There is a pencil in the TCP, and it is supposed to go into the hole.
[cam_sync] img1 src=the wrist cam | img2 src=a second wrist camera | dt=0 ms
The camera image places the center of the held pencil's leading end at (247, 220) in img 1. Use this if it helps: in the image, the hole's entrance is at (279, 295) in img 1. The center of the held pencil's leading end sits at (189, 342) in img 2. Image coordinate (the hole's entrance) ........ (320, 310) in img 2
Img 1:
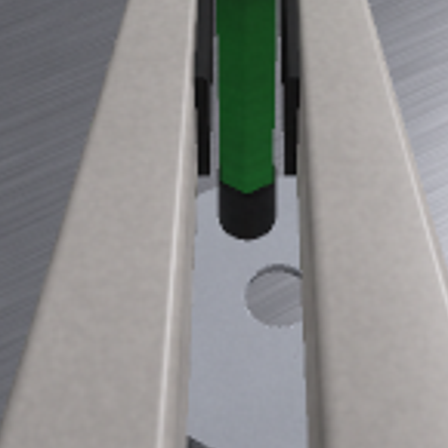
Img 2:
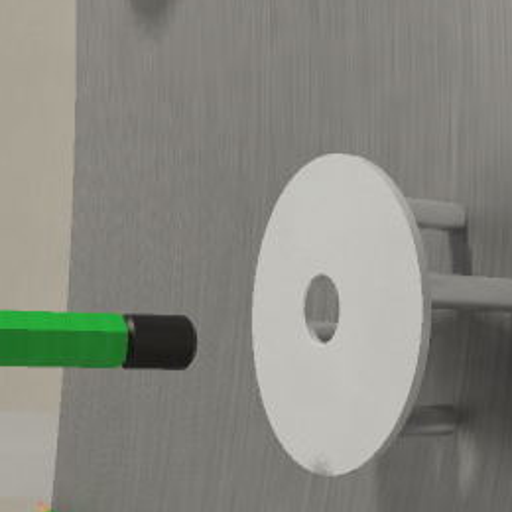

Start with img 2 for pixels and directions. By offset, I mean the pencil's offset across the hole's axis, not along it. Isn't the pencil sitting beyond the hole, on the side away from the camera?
Yes

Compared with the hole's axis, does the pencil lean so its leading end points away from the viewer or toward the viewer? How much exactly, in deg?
0 deg

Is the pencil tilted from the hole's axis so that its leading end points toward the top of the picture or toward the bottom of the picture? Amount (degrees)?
0 deg
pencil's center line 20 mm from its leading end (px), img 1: (247, 124)
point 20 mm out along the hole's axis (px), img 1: (281, 214)
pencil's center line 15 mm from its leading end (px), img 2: (92, 340)
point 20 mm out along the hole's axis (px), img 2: (207, 305)
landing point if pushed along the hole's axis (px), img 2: (316, 346)
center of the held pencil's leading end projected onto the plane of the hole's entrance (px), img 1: (247, 311)
